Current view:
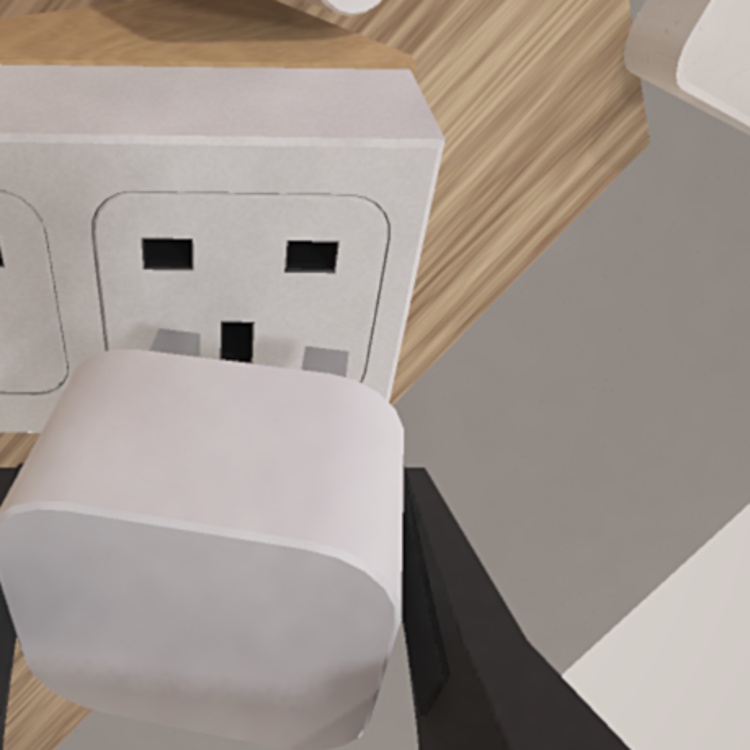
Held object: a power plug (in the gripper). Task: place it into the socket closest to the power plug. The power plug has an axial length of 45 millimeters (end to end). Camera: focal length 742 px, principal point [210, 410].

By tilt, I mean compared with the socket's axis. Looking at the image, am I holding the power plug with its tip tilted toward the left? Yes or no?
No
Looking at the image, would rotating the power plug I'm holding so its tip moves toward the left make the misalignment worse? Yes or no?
No
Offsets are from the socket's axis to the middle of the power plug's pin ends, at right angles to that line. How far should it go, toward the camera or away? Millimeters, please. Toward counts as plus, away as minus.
+9.0 mm
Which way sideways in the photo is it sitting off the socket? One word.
right
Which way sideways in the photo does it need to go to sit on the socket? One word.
left
